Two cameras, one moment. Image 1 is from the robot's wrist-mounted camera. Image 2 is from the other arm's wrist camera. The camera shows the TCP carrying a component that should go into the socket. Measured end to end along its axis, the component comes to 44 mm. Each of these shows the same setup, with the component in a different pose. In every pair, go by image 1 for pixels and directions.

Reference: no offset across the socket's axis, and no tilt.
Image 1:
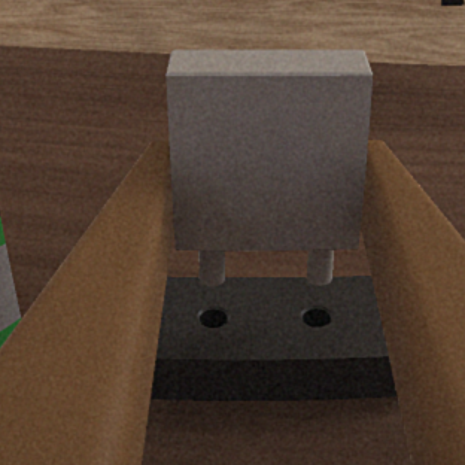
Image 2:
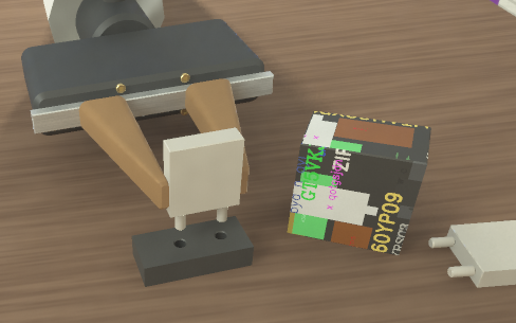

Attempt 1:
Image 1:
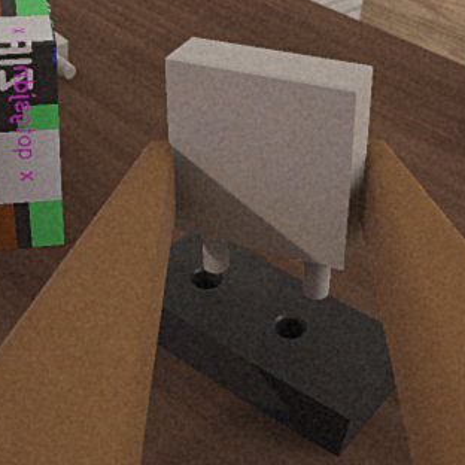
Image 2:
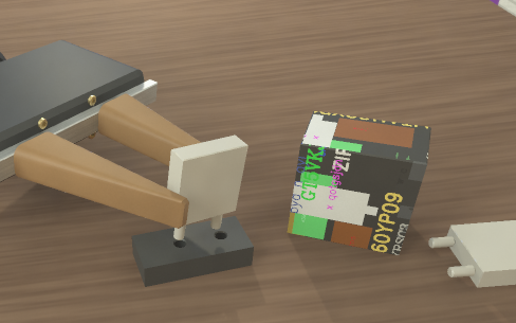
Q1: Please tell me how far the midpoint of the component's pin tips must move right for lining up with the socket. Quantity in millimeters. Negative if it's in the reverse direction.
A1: -2.7
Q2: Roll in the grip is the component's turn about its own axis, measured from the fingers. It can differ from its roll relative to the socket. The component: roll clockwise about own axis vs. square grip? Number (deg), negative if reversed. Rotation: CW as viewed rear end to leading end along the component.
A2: 23
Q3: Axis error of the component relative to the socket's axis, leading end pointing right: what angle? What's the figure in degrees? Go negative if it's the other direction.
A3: 5
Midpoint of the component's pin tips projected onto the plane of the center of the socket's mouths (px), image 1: [261, 303]
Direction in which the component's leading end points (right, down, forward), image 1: [0.00, 0.93, 0.37]
